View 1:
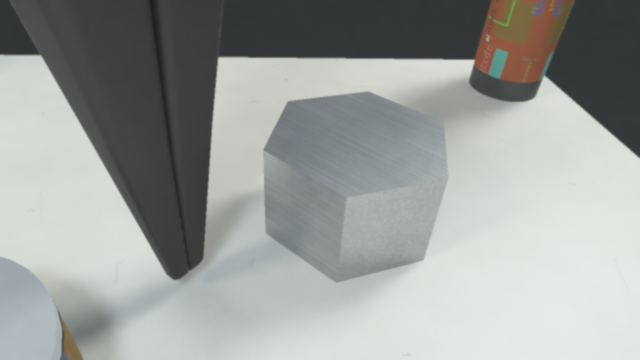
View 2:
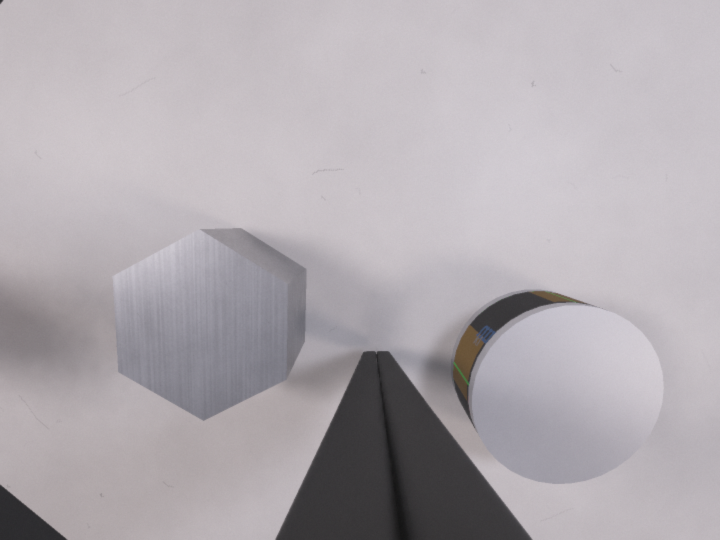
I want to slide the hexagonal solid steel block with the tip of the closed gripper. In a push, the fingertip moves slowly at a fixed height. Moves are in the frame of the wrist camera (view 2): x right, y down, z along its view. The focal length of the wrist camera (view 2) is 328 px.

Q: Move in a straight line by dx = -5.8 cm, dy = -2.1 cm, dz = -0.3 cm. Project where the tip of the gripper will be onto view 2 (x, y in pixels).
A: [264, 315]

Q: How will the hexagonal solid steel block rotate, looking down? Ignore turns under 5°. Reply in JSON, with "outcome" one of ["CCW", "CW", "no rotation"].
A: {"outcome": "no rotation"}
